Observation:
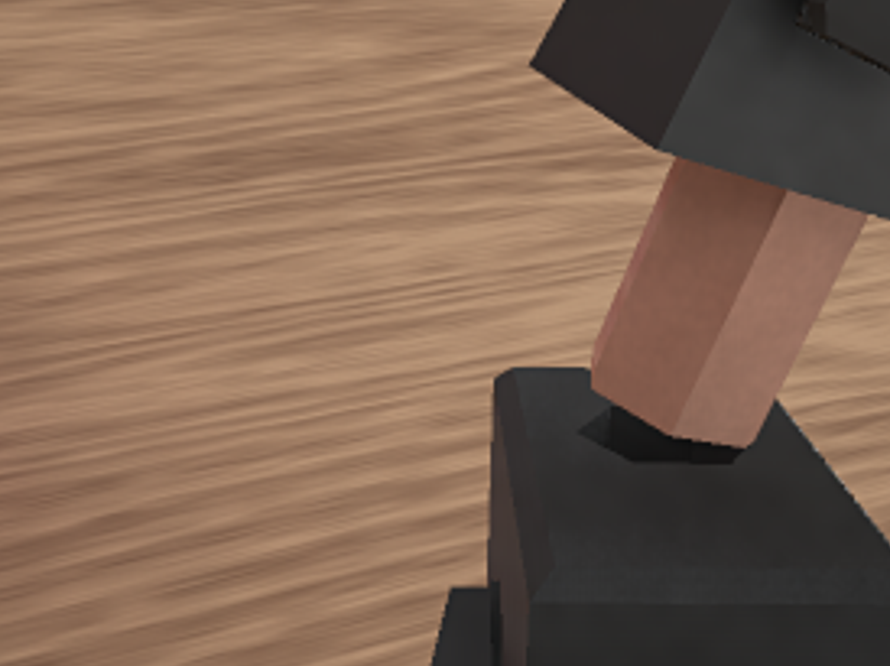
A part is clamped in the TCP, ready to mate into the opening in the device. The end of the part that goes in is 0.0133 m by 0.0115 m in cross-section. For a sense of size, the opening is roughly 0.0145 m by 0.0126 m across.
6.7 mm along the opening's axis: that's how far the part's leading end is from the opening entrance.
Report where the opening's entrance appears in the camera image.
x=667, y=433
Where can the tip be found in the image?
x=666, y=401
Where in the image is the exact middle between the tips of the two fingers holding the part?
x=816, y=49
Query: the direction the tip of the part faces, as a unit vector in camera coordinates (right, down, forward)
[-0.34, 0.84, 0.42]
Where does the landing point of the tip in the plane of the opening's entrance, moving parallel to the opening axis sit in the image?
x=658, y=491
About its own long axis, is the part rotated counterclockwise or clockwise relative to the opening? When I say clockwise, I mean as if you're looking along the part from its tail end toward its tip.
counterclockwise
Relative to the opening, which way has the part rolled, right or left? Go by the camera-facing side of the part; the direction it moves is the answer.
right
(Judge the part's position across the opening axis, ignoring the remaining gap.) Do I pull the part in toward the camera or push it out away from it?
Push it out away from the camera, 12 mm.
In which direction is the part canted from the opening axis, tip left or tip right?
left
